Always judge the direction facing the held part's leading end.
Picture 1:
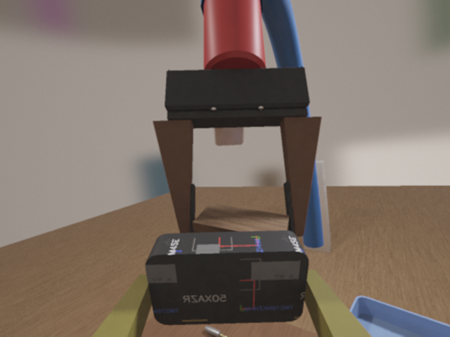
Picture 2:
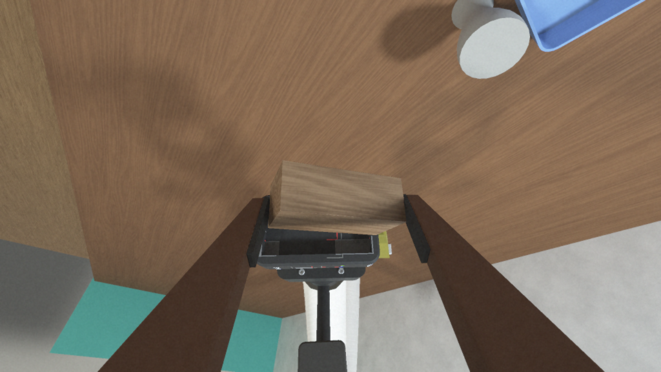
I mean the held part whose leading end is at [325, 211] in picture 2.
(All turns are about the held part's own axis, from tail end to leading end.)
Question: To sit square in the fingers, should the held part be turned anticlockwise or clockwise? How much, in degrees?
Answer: 0 deg
